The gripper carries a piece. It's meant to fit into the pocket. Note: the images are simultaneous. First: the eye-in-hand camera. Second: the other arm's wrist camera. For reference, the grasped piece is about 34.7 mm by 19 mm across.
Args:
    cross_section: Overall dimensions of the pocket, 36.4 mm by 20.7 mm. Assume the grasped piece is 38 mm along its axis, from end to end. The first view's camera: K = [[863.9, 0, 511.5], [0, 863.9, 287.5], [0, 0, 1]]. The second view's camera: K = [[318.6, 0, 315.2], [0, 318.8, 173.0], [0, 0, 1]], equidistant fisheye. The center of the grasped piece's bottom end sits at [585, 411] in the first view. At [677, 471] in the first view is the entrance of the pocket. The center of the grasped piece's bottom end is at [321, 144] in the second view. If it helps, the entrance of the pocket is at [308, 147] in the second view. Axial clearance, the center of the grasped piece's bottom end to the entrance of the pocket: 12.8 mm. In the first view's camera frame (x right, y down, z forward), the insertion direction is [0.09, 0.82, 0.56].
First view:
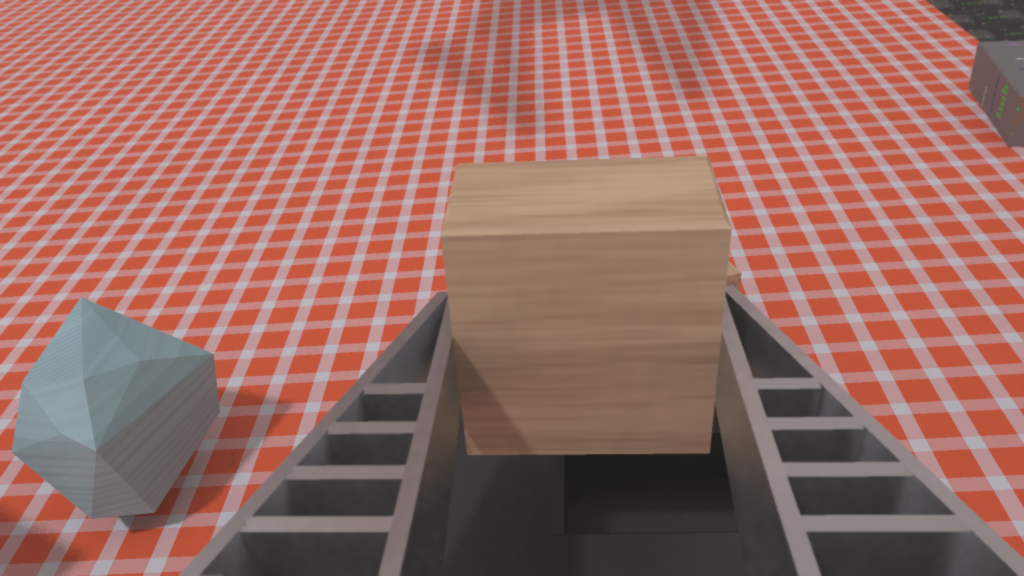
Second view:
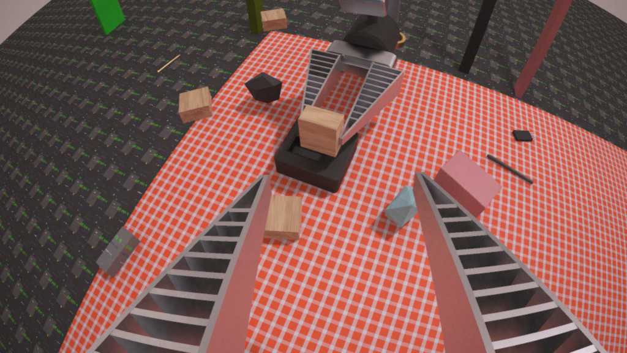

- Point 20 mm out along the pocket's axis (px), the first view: [679, 375]
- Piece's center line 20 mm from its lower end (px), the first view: [584, 305]
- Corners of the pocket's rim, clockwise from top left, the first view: [563, 429], [781, 422], [809, 520], [563, 524]
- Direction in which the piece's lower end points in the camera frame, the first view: [0.06, 0.82, 0.56]
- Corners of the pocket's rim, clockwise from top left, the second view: [296, 134], [329, 145], [321, 161], [287, 149]
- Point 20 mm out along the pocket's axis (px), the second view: [308, 134]
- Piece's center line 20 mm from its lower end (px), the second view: [321, 130]
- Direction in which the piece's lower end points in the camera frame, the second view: [0.03, 0.55, 0.84]
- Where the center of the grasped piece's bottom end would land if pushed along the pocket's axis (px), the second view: [321, 152]
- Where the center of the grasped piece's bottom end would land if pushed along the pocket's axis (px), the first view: [589, 470]
